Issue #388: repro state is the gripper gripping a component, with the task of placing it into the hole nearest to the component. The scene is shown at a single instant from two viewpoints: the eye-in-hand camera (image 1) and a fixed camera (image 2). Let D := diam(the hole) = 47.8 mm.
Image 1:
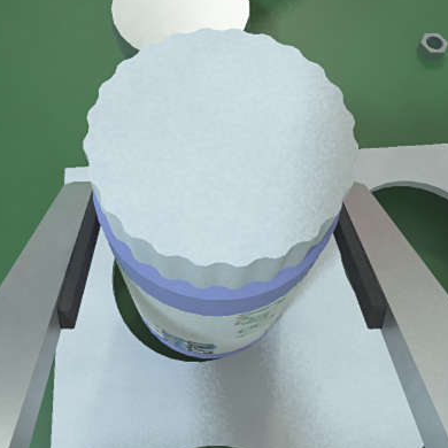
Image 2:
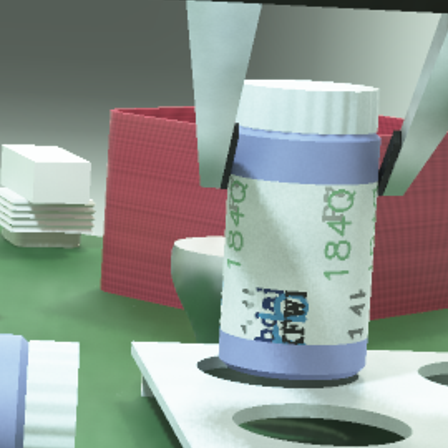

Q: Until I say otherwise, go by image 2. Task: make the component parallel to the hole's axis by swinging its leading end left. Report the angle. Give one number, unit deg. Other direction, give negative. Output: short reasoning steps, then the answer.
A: Leading end at (291, 366)
50 mm back along its center line: (302, 196)
If it were straight, that would be at (304, 197)
The difference has a component of 2.2 px left
At about 3.47 px/mm, that's 2.2 / 3.47 = 0.6 mm
Its back end leans asin(0.6 / 50) = 1° that way, so its leading end points right
=> 1

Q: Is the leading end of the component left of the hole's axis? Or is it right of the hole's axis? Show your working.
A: Leading end at (291, 366), hole at (277, 370)
Gap along the axis ≈ 1.7 mm
Pushed straight in, it lands at (291, 372)
Its miss has a component of 13.8 px right
Scale that way ≈ 3.42 px/mm
Offset = 13.8 / 3.42 = 4.0 mm
=> right

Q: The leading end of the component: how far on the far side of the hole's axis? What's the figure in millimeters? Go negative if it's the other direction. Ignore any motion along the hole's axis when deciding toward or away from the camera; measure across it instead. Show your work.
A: Image 2: leading end at (291, 366), hole at (277, 370)
Image 1: leading end at (208, 277), hole at (195, 272)
Let g be the gap along the axis, d the offset away from image 2's camera, and s the offset to the right in image 2
s ≈ 4.0 mm
In image 2 it looks 1.4 mm out along the axis: 0.98 g + 0.2 d = 1.4
In image 1 it looks -1.2 mm out along the axis: 0.25 g + 0.96 d - 0.07 s = -1.2
Solving: g = 1.7 mm, d = -1.4 mm
=> -1.4

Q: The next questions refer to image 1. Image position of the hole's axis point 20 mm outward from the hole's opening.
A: (195, 251)

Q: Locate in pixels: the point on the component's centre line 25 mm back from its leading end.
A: (210, 249)

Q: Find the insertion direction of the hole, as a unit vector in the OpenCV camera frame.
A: [-0.01, 0.50, 0.87]

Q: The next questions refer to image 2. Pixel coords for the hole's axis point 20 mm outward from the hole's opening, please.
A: (282, 303)

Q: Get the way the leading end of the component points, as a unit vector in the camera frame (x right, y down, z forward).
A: [-0.05, 0.98, 0.17]

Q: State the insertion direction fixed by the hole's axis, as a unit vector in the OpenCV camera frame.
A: [-0.07, 0.98, 0.18]

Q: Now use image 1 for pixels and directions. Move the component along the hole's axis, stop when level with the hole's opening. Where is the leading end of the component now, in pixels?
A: (208, 278)

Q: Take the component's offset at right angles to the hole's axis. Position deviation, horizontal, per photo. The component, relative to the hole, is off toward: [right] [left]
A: Right

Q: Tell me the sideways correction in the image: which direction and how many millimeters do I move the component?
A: Left, 3.8 mm
